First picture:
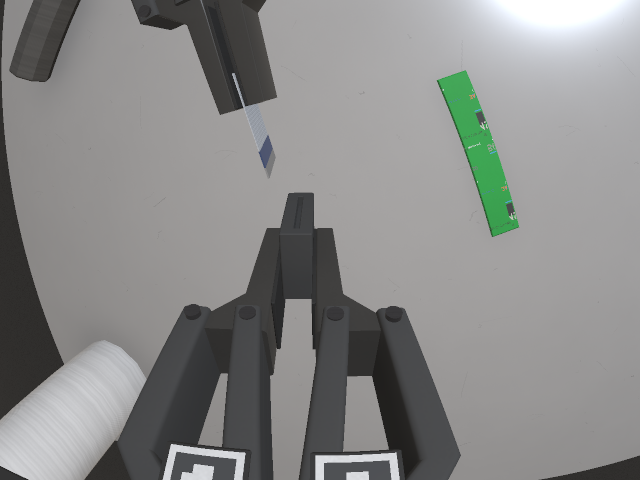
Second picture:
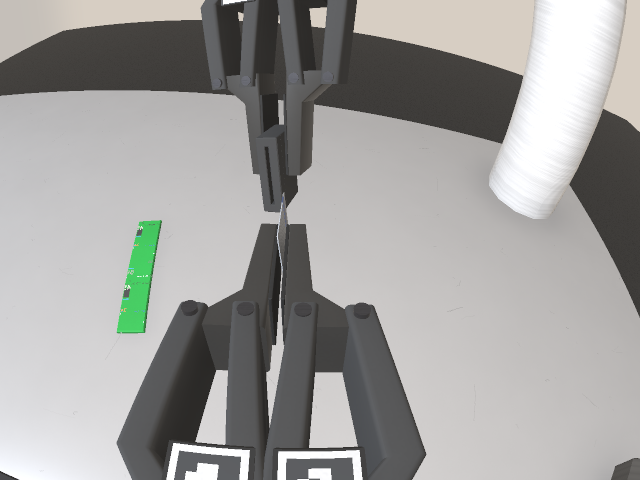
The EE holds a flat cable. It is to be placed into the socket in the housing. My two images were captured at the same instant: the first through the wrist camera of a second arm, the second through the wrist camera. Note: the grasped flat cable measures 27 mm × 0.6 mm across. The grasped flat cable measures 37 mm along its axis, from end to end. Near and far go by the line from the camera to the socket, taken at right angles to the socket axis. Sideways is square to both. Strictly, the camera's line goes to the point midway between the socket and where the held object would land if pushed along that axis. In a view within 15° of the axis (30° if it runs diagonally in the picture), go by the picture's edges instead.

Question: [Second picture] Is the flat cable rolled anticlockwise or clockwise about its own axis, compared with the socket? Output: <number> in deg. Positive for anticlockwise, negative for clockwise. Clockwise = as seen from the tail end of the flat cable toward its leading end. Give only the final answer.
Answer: 2
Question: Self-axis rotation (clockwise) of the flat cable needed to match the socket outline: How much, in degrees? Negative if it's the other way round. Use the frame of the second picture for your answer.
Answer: 2
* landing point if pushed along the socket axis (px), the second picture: (294, 209)
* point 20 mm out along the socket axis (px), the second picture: (252, 195)
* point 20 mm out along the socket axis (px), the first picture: (297, 153)
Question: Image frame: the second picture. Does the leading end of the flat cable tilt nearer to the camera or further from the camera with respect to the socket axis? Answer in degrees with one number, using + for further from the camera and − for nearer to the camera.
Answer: 12
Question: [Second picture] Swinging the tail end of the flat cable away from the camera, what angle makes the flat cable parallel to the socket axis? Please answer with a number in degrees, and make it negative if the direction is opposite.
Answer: 12
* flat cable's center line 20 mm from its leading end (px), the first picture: (255, 116)
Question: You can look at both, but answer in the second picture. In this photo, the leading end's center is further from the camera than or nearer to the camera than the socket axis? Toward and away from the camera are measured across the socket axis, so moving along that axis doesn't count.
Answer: further
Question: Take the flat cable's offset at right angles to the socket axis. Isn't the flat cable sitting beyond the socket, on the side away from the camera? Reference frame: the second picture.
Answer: Yes
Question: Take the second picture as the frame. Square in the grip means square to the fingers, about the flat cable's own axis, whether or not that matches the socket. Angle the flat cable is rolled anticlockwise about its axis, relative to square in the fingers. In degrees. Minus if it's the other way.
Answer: 6
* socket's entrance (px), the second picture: (269, 176)
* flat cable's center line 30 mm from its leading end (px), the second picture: (283, 258)
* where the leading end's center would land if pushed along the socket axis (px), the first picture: (273, 194)
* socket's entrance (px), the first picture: (298, 210)
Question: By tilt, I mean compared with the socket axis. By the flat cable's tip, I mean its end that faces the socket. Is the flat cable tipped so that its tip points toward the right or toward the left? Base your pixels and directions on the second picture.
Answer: Its tip points toward the left.
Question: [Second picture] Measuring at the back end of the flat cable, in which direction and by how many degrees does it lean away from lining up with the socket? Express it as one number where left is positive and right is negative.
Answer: -11°
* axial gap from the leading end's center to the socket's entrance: 11.0 mm
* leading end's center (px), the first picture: (272, 167)
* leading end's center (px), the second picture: (287, 221)
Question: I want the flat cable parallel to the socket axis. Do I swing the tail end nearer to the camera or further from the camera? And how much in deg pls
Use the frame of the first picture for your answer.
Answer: 0°
